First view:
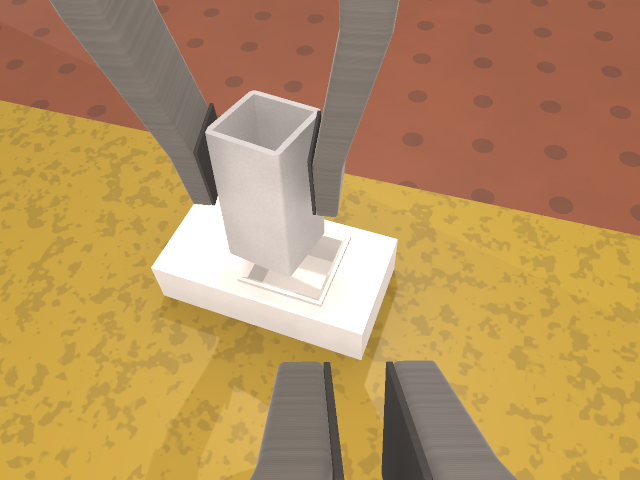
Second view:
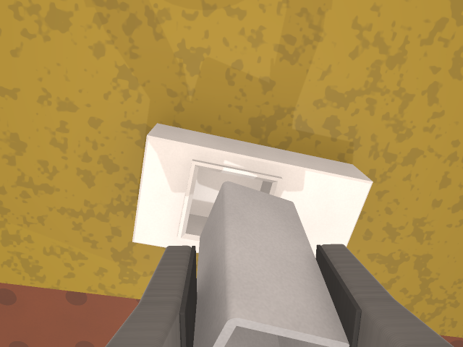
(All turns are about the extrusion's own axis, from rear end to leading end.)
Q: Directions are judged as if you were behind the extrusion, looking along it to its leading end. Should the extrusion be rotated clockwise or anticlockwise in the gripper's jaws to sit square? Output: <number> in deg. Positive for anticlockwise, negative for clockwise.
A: 20.6
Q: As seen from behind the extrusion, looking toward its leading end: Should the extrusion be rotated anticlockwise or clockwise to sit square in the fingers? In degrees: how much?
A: 20.6 degrees anticlockwise
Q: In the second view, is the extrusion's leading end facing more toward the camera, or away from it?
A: Away
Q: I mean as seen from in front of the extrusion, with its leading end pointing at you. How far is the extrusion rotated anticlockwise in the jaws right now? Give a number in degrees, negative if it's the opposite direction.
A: 20.6
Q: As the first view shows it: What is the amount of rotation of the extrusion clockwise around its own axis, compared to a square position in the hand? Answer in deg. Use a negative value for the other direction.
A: 20.6
